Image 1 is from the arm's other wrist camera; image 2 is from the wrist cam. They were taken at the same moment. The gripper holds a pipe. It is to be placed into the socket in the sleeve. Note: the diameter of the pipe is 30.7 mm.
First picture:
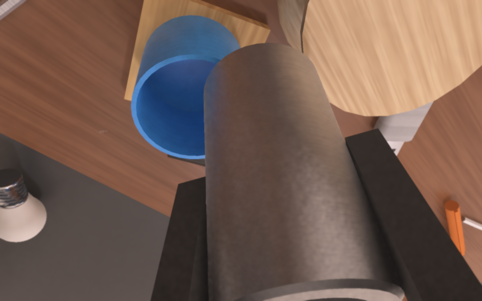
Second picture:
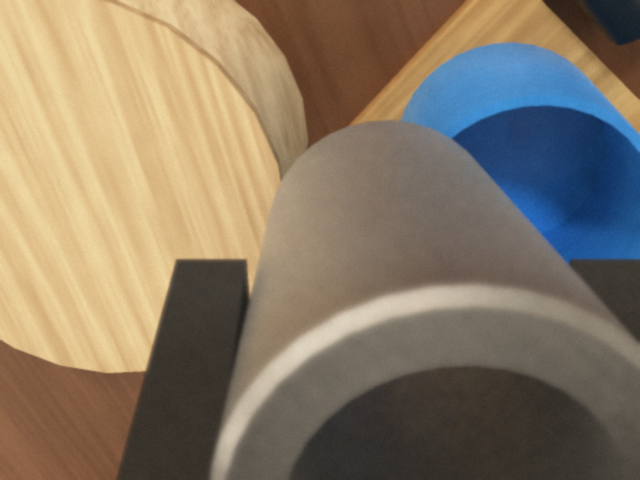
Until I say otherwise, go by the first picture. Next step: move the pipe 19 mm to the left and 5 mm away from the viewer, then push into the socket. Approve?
No. Swing the pipe's back end 3 degrees to the right and 9 degrees toward the viewer, pivoting on its leading end. Then make that move, and slide it straight in.
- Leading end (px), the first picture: (261, 94)
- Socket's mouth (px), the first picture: (195, 112)
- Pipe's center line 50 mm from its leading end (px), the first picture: (299, 286)
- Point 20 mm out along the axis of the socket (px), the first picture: (196, 159)
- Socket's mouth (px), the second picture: (529, 222)
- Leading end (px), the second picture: (383, 236)
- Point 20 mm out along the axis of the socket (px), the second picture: (559, 301)
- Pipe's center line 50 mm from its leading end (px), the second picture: (442, 469)
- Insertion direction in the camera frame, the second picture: [0.08, -0.46, 0.88]
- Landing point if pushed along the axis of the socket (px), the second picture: (383, 222)
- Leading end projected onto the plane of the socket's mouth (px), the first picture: (259, 86)
